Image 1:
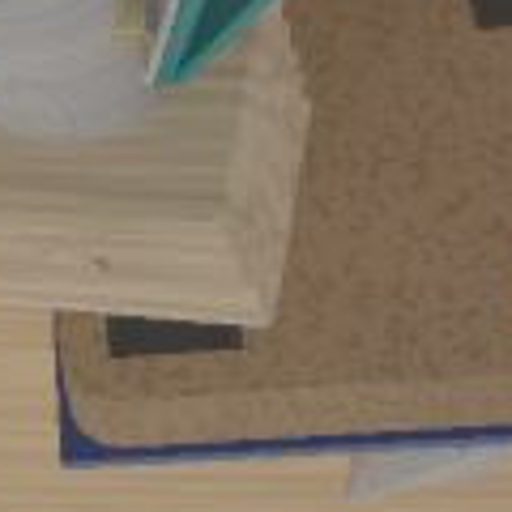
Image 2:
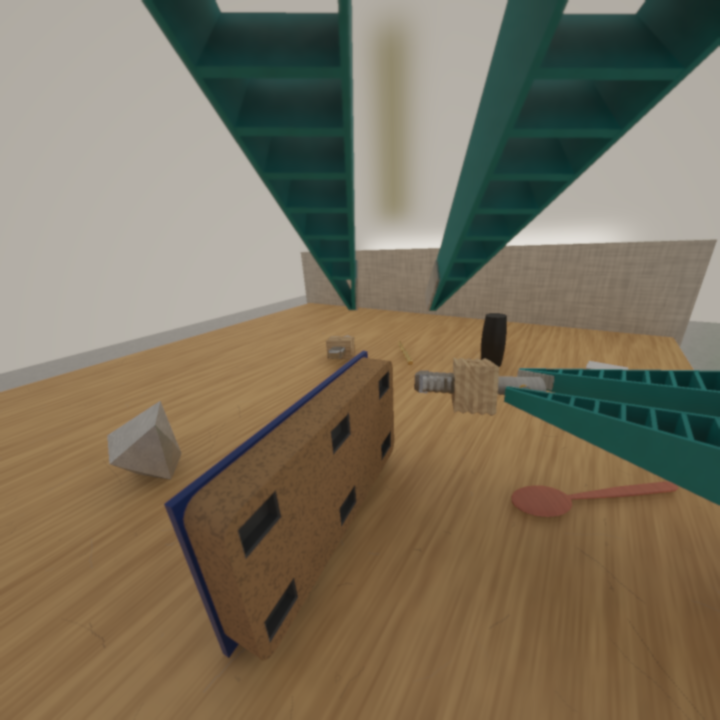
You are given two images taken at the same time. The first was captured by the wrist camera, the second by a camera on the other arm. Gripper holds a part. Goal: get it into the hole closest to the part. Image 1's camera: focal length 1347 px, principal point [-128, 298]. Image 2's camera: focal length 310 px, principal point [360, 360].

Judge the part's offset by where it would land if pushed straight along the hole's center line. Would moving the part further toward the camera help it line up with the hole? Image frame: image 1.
No

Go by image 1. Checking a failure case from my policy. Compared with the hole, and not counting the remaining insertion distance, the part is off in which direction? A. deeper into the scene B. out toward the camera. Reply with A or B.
B

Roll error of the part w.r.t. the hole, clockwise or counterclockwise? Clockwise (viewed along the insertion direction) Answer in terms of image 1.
Clockwise

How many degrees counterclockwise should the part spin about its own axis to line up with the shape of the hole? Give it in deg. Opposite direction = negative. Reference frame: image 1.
16

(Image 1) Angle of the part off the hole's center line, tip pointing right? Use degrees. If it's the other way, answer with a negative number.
12

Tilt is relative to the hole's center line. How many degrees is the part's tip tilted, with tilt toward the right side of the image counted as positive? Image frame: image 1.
12°

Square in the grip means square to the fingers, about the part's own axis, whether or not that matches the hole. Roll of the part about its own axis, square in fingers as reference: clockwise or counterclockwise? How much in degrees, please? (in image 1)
Clockwise, 16°
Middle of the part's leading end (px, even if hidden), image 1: [172, 284]
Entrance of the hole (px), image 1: [171, 309]
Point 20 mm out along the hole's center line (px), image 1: [170, 254]
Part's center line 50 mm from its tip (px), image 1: [75, 106]
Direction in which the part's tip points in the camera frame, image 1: [0.41, 0.40, 0.82]
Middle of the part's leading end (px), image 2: [415, 380]
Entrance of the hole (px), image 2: [384, 384]
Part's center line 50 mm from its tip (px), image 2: [489, 385]
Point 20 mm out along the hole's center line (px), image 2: [409, 388]
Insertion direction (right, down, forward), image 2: [-0.89, -0.12, 0.43]
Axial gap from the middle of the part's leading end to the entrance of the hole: 2.39 cm
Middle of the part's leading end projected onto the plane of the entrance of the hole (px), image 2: [384, 376]
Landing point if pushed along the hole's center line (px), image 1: [172, 349]

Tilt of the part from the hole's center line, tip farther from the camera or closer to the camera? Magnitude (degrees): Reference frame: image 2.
Closer, 11°

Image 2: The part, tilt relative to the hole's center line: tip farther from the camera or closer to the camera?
Closer
